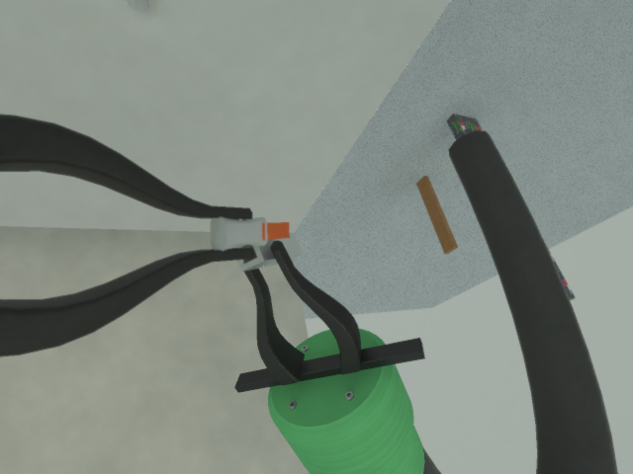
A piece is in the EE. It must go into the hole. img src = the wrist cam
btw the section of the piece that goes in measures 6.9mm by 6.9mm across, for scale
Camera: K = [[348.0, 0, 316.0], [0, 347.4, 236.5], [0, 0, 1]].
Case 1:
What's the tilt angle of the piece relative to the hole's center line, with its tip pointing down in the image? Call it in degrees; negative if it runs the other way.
-1
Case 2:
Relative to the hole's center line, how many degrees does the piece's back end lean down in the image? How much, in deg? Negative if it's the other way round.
+1
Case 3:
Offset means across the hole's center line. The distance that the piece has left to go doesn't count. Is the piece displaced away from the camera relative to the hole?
No
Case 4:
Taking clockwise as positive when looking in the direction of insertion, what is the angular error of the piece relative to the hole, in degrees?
24°
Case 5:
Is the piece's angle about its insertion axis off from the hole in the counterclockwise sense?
No.
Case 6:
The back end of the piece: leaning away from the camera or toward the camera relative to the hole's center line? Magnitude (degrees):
away, 6 deg
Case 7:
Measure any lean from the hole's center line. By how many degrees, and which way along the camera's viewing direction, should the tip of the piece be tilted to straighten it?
6° away from the camera
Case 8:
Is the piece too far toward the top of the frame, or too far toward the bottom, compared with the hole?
Too far toward the top
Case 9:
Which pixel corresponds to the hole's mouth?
[247, 252]
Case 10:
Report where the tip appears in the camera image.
[283, 230]
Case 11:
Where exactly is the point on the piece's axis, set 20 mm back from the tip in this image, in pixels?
[255, 231]
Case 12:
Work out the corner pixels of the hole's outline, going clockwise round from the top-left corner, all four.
[238, 248], [250, 242], [256, 257], [244, 263]
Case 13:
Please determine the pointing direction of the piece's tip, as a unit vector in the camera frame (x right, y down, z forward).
[0.47, -0.05, 0.88]
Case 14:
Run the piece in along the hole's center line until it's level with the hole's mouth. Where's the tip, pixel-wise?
[286, 230]
